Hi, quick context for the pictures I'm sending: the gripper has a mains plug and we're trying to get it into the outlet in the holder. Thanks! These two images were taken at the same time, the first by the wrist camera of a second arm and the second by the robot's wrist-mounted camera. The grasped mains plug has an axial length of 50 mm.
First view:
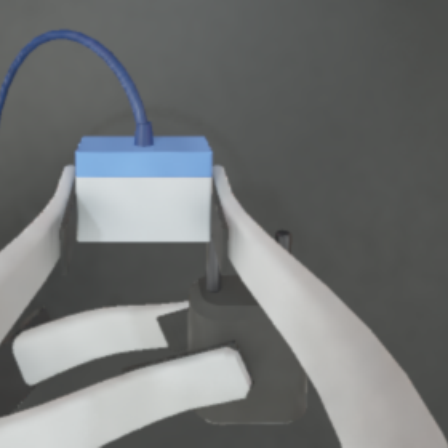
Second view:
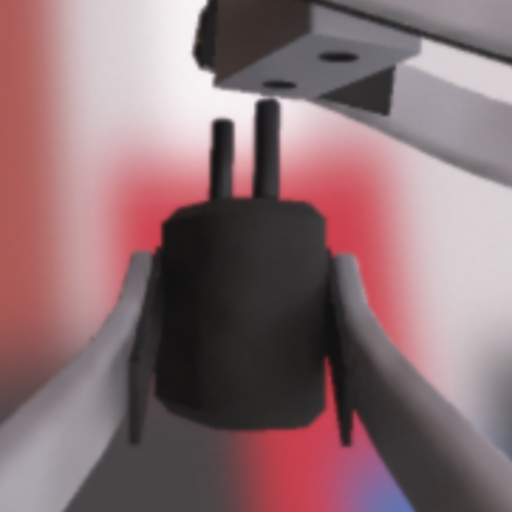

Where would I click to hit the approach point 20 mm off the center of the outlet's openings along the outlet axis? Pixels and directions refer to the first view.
(144, 295)

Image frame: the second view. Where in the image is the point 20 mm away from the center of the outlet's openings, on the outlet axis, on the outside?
(301, 213)

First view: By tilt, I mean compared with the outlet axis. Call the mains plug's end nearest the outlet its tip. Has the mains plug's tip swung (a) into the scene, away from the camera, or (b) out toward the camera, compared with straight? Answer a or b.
a

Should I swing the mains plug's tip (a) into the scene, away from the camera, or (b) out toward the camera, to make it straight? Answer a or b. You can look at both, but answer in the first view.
b

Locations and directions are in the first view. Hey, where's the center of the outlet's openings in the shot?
(144, 228)

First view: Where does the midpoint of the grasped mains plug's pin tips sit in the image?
(249, 232)

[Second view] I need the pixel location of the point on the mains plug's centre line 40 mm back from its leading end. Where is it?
(237, 354)

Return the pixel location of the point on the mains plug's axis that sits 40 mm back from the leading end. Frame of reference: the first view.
(245, 369)

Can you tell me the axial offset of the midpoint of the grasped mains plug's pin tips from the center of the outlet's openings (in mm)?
0.3 mm

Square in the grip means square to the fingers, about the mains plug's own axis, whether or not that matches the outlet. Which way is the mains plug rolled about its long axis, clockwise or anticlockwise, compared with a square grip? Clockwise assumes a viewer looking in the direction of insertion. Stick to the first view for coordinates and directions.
Clockwise

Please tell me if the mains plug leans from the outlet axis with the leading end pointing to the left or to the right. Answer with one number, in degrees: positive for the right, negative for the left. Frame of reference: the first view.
+0.3

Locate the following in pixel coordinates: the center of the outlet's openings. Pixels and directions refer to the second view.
(306, 72)

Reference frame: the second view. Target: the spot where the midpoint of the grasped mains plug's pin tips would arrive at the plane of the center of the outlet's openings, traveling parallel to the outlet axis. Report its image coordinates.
(244, 108)

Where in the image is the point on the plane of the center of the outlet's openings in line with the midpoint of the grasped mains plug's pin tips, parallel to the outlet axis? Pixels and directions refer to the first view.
(249, 231)

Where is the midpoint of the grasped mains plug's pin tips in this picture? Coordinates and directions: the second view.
(244, 110)

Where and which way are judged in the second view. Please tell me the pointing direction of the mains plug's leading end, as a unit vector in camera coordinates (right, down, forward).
[0.02, -0.97, 0.26]
